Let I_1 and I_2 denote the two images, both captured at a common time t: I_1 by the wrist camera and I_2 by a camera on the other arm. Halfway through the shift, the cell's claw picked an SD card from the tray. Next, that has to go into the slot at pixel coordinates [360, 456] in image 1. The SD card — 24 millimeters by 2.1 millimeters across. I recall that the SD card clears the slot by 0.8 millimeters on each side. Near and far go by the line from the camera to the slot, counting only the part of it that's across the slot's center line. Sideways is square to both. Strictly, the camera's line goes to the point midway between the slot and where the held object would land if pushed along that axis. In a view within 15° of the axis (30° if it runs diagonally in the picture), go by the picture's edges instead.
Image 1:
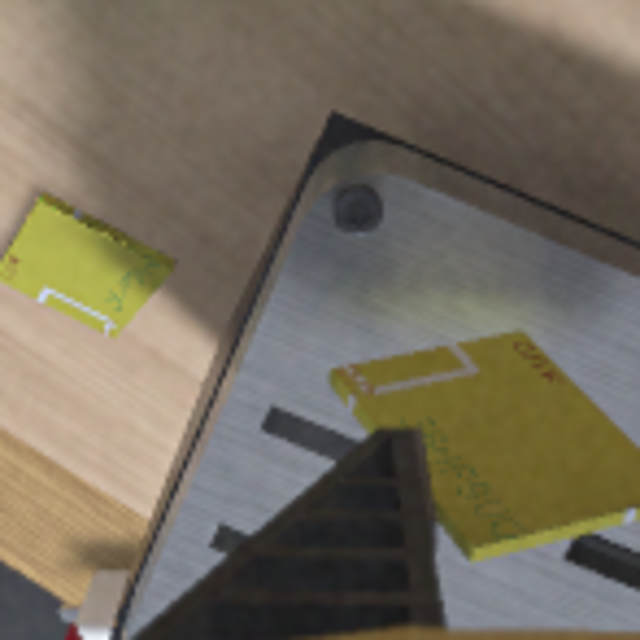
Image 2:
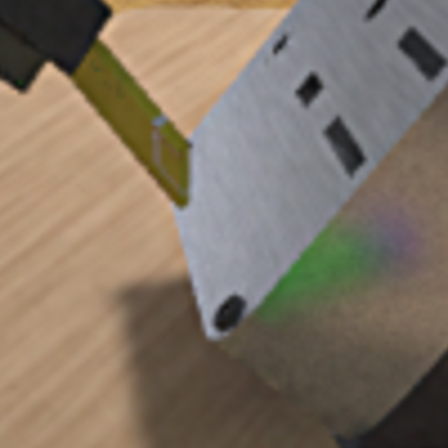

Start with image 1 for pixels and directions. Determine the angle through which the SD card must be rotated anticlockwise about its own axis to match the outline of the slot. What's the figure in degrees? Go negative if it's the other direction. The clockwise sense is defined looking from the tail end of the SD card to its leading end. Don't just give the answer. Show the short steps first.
Across its leading end, its midline runs from (328, 375) to (519, 337)
Matched to the slot, that would run from (339, 337) to (506, 373)
So it's rolled about 23° anticlockwise
Answer: -23
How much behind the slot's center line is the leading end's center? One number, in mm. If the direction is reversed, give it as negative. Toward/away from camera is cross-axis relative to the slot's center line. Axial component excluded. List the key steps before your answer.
Image 1: leading end at (426, 355), slot at (360, 456)
Image 2: leading end at (185, 179), slot at (343, 145)
Let g be the gap along the axis, d the offset away from image 1's camera, and s the offset to the right in image 1
s ≈ 8.8 mm
In image 1 it looks -10.9 mm out along the axis: 0.32 g + 0.94 d - 0.06 s = -10.9
In image 2 it looks 15.3 mm out along the axis: 0.96 g + 0.12 d + 0.27 s = 15.3
Solving: g = 15.5 mm, d = -16.3 mm
Answer: -16.3
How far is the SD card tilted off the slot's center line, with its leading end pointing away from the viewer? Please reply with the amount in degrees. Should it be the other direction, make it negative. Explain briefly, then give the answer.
Leading end at (426, 355)
30 mm back along its center line: (570, 516)
If it were straight, that would be at (442, 441)
The difference has a component of 102.8 px away from the viewer
At about 9.91 px/mm, that's 102.8 / 9.91 = 10.4 mm
Its tail end leans asin(10.4 / 30) = 20° that way, so its leading end points toward the viewer
Answer: -20
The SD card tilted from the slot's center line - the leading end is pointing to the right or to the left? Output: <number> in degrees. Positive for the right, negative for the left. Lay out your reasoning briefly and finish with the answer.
Leading end at (426, 355)
30 mm back along its center line: (570, 516)
If it were straight, that would be at (442, 441)
The difference has a component of 124.8 px to the right
At about 10.57 px/mm, that's 124.8 / 10.57 = 11.8 mm
Its tail end leans asin(11.8 / 30) = 23° that way, so its leading end points to the left
Answer: -23
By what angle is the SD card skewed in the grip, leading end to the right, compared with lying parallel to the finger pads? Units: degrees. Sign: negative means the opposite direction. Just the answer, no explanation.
-25
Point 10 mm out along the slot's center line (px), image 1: (361, 484)
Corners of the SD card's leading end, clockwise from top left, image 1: (329, 367), (520, 329), (518, 345), (328, 383)
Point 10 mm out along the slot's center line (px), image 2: (294, 103)
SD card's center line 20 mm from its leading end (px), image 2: (102, 81)
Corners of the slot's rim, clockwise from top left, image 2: (338, 113), (367, 158), (350, 178), (322, 132)
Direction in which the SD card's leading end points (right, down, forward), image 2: [0.63, 0.77, -0.10]
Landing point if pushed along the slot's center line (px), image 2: (263, 241)
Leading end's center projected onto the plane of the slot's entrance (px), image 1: (419, 321)
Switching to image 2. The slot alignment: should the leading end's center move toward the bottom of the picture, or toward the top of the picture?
Up
